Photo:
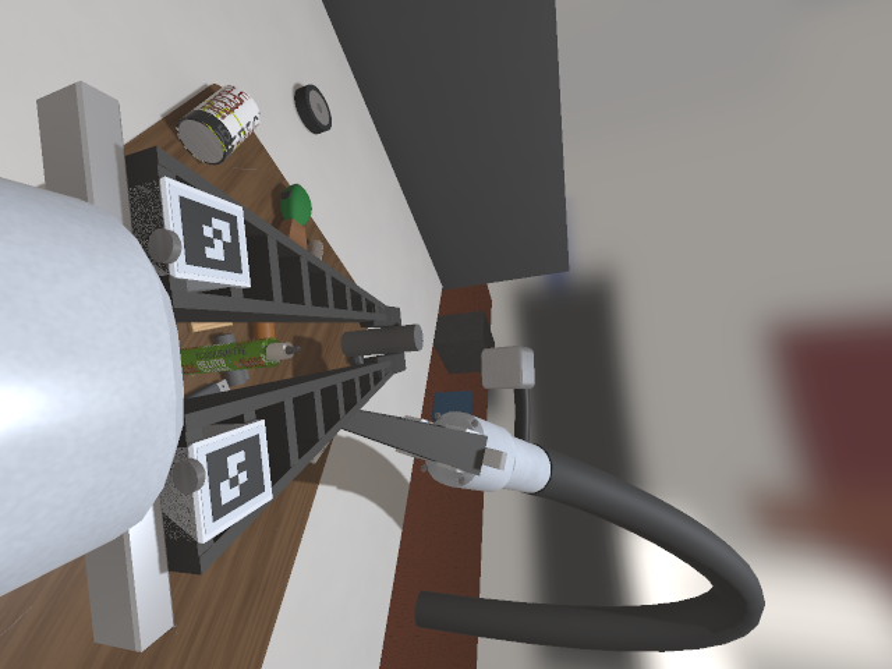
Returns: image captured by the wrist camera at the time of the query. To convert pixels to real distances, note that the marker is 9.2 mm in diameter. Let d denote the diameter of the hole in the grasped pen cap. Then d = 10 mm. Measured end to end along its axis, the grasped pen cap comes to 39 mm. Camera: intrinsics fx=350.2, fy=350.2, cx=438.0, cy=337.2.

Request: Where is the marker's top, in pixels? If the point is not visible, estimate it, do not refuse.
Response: [299, 349]
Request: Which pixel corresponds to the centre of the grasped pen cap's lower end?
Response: [347, 344]
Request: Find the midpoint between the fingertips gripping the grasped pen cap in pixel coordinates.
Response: [396, 339]
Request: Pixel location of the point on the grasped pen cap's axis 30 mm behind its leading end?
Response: [400, 339]
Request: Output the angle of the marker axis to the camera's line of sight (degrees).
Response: 50°
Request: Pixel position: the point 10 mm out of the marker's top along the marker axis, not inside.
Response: [315, 347]
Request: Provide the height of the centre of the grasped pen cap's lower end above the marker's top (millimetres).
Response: 21.3 mm
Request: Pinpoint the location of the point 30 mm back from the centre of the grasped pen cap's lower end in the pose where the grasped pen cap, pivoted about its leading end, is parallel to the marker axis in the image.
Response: [399, 338]
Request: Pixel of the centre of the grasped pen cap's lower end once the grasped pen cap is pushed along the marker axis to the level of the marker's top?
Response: [313, 348]
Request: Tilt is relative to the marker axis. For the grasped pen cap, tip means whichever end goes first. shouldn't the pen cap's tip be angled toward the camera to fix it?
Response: no
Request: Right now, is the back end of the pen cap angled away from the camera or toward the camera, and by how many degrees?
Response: Away from the camera, 3 degrees
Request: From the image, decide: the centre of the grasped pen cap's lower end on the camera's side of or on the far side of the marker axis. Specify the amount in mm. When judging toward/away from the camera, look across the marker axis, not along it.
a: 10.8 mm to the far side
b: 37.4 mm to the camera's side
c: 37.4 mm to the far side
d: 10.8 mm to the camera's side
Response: a
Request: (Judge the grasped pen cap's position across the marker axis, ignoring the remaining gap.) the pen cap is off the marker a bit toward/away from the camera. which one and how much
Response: away, 10.8 mm
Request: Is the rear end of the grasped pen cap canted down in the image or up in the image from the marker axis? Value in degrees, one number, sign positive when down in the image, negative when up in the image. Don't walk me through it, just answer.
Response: 0
